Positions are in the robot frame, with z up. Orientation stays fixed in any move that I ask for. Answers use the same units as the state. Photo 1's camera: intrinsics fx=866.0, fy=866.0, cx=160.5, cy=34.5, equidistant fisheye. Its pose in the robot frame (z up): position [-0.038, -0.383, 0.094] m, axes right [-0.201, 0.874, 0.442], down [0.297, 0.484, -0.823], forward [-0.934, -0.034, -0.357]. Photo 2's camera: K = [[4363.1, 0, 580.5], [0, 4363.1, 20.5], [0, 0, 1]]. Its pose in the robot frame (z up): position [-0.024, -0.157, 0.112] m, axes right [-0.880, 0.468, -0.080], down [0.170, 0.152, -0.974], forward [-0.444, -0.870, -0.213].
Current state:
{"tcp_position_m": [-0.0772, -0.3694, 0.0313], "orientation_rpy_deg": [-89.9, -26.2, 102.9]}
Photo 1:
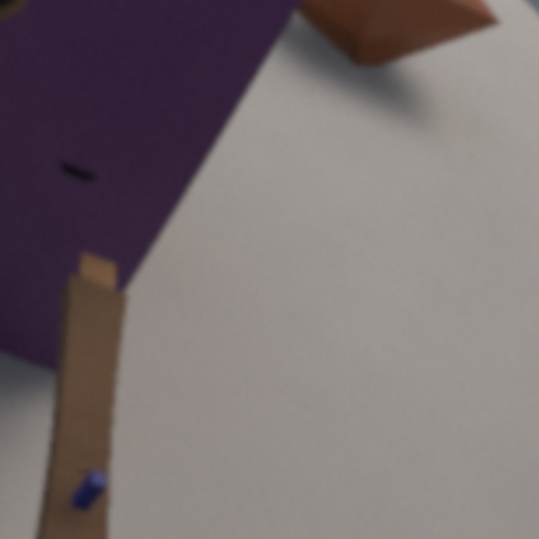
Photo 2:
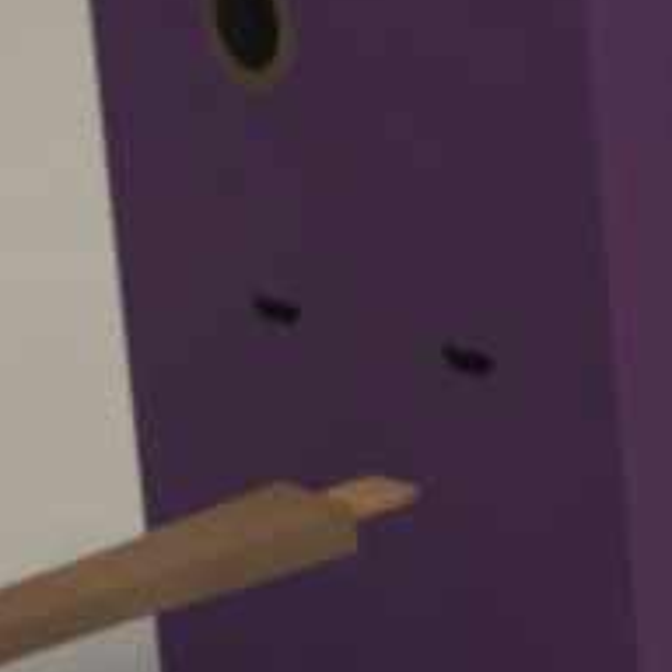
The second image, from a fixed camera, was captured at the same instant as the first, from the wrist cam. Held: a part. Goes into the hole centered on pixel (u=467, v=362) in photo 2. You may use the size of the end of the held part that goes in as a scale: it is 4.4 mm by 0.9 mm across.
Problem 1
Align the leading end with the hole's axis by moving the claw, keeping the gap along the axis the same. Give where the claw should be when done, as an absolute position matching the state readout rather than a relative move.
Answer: [-0.0760, -0.3747, 0.0354]
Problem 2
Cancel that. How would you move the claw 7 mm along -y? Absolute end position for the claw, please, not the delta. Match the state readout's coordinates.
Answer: [-0.0772, -0.3764, 0.0313]
